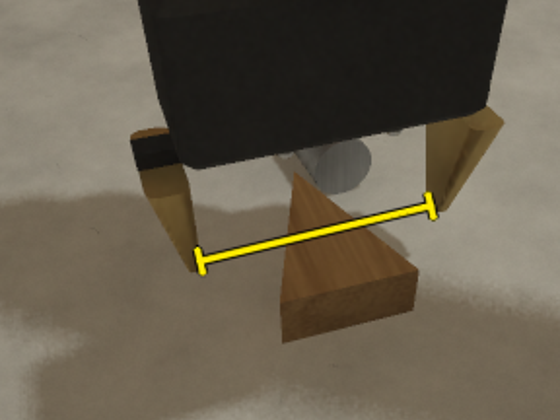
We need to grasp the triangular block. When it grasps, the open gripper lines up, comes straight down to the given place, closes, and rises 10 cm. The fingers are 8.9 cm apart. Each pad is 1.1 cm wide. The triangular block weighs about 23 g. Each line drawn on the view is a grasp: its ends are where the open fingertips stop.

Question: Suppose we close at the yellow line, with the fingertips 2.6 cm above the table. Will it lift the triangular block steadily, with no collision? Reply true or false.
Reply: false
